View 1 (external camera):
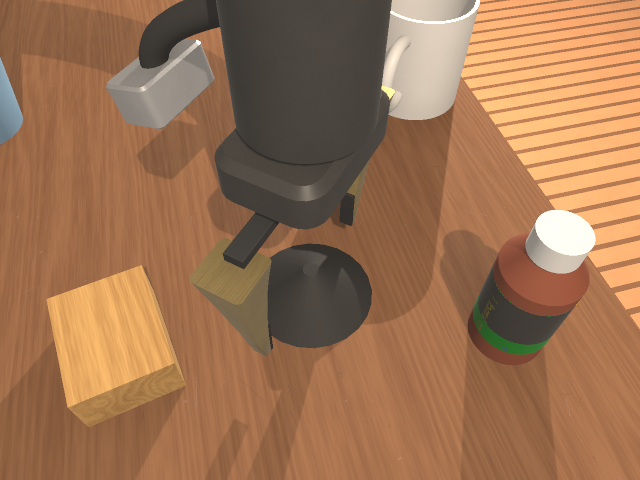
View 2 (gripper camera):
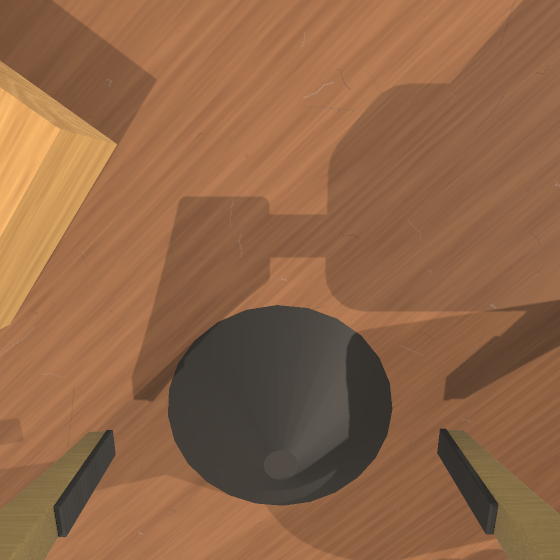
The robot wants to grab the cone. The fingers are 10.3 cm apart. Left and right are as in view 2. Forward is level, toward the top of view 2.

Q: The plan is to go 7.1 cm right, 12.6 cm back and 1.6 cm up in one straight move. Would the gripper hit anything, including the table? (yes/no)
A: yes
